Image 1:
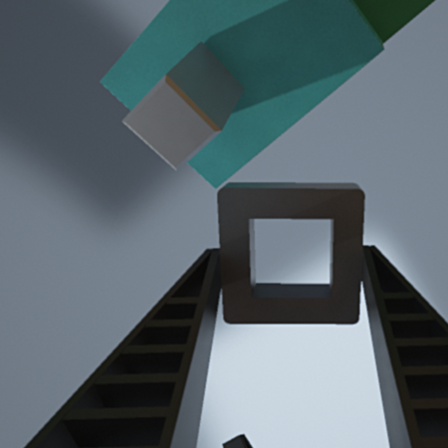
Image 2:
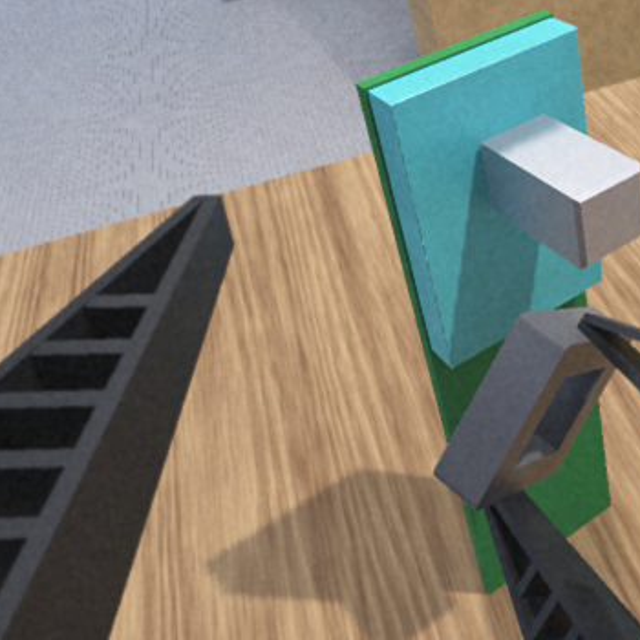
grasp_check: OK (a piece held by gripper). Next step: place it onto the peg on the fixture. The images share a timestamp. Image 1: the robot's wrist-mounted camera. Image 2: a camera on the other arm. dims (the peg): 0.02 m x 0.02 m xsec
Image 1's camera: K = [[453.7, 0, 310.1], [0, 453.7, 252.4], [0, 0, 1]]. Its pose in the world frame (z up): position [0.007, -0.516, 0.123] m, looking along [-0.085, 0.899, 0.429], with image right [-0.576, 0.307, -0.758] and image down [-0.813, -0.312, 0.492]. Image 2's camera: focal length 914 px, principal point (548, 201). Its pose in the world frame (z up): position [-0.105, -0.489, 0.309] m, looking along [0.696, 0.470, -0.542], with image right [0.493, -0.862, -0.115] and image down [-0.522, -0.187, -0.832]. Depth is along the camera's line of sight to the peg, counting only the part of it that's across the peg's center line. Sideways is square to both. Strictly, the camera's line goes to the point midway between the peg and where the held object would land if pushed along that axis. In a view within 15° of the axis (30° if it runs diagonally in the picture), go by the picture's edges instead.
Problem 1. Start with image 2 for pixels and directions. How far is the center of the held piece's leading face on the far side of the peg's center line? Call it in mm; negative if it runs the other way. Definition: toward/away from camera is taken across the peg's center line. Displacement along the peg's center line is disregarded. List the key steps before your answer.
Image 2: leading end at (518, 384), peg at (613, 218)
Image 1: leading end at (292, 247), peg at (170, 127)
Let g be the gap along the axis, d the offset away from image 2's camera, and s the offset downward in image 2
s ≈ 40.6 mm
In image 2 it looks 0.7 mm out along the axis: 0.76 g + 0.65 d - 0.08 s = 0.7
In image 1 it looks 4.8 mm out along the axis: 0.49 g - 0.77 d - 0.41 s = 4.8
Solving: g = 18.8 mm, d = -15.9 mm
Answer: -15.9
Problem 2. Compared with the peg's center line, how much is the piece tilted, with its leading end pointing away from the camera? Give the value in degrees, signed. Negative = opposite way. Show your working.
If it were straight, the piece would be seen about 50° from end-on
It's seen about 71° from end-on
Its tail end leans 71 - 50 = 21° away from the camera, so its leading end points toward the camera
Answer: -21
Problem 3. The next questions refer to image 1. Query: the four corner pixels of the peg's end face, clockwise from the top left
(165, 82), (214, 131), (175, 167), (126, 123)
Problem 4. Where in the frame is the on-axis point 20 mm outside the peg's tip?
(145, 159)
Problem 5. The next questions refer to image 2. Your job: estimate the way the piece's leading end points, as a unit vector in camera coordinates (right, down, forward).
[-0.77, -0.49, 0.40]
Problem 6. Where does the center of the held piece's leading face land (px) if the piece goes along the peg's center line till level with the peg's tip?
(466, 338)
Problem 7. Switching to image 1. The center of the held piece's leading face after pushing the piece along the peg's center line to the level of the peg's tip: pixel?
(298, 210)
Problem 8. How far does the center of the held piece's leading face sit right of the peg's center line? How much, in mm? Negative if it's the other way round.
42.8
